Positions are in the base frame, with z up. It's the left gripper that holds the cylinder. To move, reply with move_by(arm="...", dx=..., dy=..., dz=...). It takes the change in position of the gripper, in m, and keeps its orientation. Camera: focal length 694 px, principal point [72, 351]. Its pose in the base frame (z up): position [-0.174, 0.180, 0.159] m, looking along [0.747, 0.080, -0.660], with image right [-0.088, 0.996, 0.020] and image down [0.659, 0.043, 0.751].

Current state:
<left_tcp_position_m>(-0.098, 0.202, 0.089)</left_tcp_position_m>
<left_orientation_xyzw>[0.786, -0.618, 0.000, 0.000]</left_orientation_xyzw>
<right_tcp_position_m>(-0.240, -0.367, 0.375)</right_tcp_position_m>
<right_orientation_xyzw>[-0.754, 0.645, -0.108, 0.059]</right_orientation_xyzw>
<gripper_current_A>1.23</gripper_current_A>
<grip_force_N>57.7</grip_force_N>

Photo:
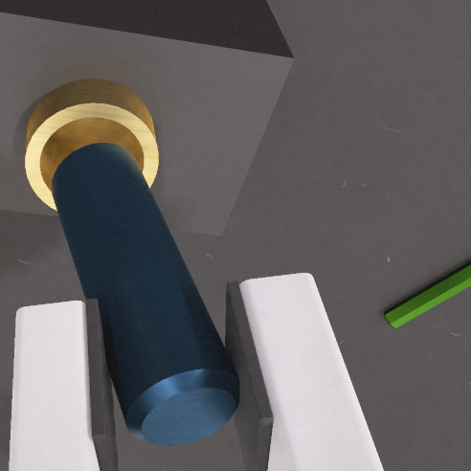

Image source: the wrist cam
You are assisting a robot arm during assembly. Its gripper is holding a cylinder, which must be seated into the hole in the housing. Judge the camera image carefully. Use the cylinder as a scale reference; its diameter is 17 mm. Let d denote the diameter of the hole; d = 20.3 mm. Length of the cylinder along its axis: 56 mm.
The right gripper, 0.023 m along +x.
move_by(arm="right", dx=0.023, dy=0.000, dz=0.000)
